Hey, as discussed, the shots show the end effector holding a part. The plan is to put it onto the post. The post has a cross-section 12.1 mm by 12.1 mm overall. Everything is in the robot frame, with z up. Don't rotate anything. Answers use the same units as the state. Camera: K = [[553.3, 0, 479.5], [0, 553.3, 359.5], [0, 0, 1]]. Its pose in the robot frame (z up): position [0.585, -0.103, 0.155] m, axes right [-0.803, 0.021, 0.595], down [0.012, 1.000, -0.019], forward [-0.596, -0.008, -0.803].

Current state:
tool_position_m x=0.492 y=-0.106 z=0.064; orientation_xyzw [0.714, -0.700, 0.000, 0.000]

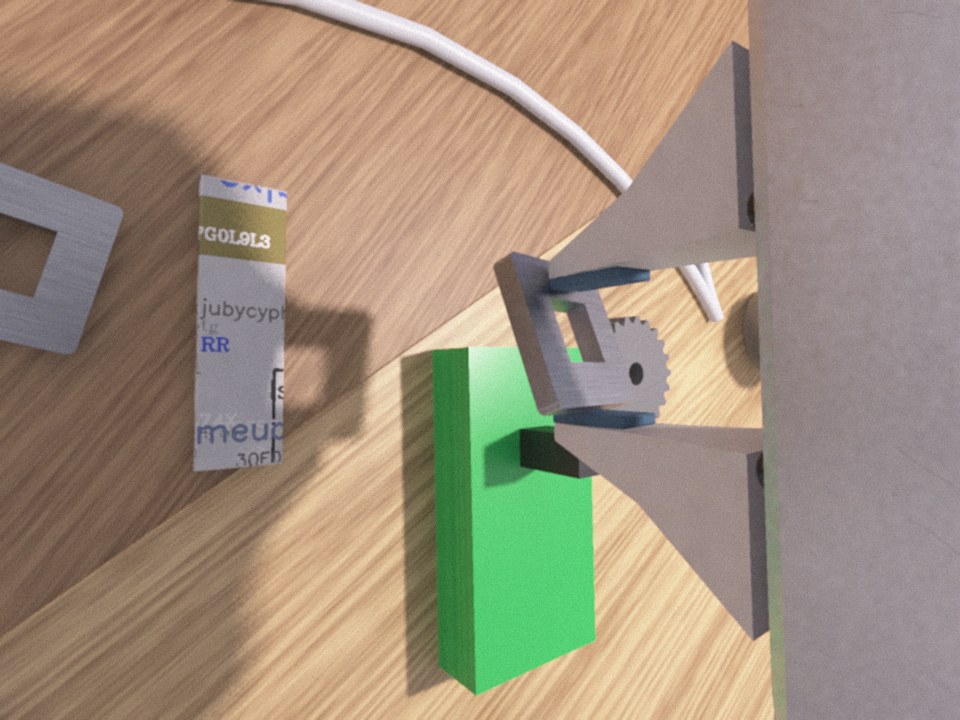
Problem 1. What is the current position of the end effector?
x=0.492 y=-0.106 z=0.064
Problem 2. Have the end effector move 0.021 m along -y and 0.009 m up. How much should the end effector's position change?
x=0.000 y=-0.021 z=0.009
